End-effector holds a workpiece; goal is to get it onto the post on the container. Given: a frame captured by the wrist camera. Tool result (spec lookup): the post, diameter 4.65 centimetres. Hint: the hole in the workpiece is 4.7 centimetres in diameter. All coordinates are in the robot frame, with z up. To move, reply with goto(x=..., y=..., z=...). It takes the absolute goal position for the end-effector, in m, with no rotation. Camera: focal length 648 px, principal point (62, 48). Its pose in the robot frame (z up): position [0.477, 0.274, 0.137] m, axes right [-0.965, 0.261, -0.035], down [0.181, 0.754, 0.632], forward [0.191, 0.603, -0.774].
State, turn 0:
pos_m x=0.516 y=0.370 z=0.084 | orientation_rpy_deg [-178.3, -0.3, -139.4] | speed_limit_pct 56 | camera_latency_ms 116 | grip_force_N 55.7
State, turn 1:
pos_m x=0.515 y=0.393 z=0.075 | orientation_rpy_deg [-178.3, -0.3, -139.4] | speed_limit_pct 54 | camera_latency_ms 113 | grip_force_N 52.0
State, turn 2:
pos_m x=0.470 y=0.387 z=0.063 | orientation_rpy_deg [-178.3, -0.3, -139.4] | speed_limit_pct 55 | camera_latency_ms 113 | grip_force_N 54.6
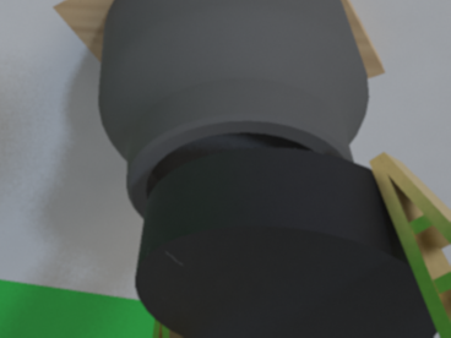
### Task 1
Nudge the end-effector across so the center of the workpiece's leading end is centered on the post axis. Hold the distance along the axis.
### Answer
goto(x=0.476, y=0.387, z=0.062)

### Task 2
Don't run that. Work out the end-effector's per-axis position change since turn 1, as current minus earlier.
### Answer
x=-0.045 y=-0.006 z=-0.012
